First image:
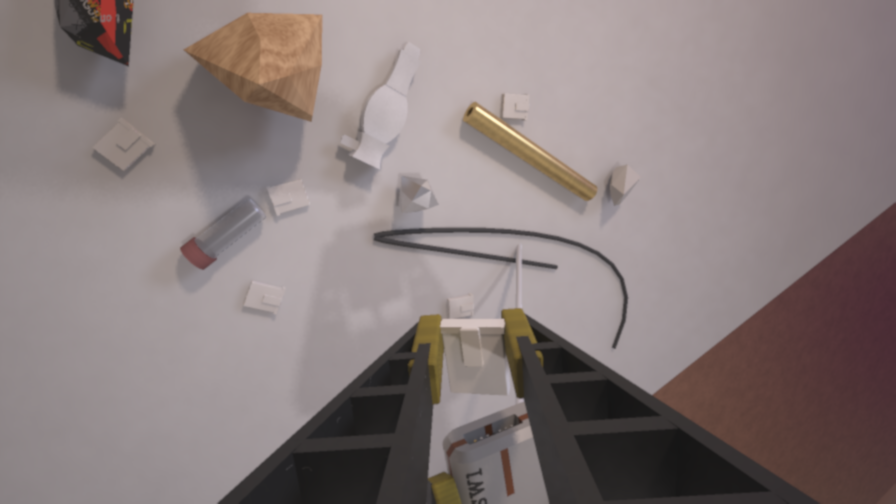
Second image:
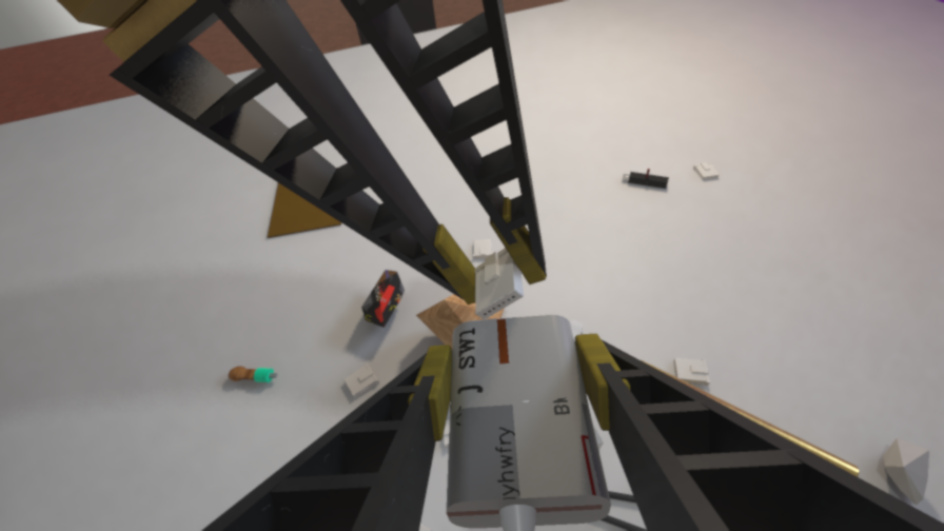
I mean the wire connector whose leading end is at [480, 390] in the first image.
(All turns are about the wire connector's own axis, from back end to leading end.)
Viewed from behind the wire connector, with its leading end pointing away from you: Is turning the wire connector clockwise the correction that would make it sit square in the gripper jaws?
No

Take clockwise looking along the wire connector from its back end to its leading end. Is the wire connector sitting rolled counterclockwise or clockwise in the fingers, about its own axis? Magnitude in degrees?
Clockwise, 15°

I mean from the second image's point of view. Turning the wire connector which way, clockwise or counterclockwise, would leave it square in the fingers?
Clockwise

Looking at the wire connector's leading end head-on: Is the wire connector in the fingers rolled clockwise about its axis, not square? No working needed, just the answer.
No
